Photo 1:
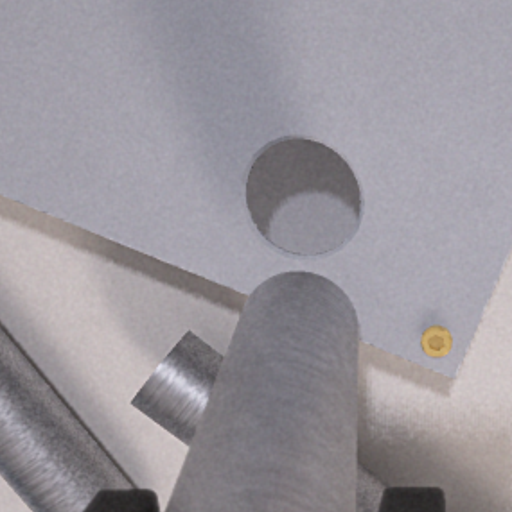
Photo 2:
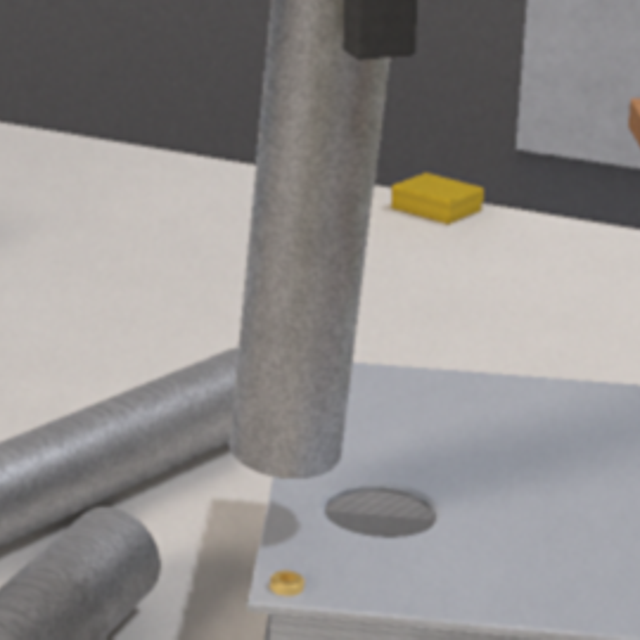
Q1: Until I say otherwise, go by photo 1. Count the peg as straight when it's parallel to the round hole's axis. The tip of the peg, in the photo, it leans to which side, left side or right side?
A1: left

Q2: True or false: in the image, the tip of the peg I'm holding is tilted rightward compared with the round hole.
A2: False

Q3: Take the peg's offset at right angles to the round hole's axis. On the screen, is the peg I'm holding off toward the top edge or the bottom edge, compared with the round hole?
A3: bottom

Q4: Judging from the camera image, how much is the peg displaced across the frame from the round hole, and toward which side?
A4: 0.8 mm toward the right

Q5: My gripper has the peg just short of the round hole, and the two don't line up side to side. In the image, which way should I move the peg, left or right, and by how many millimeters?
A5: Left, 0.8 mm

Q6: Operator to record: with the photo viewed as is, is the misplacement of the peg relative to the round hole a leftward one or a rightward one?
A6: Rightward
